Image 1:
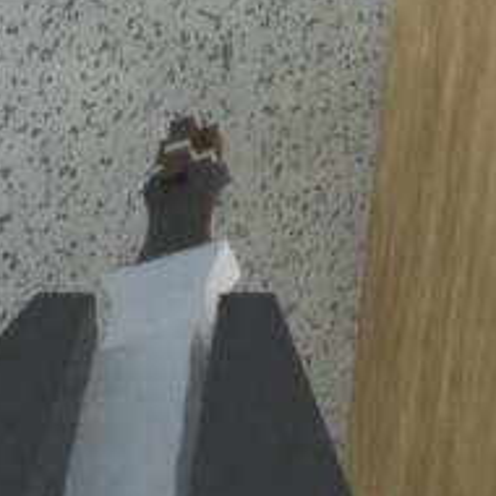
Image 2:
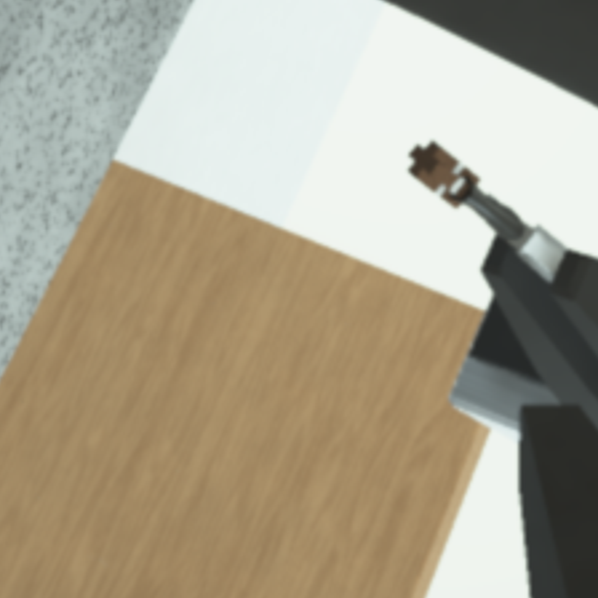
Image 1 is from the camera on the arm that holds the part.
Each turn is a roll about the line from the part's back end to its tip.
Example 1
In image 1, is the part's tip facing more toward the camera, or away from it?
away
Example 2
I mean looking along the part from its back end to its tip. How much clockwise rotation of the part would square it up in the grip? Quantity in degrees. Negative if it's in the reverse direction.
19.3
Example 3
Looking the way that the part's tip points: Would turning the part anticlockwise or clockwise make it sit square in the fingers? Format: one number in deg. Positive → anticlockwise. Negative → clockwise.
-19.3
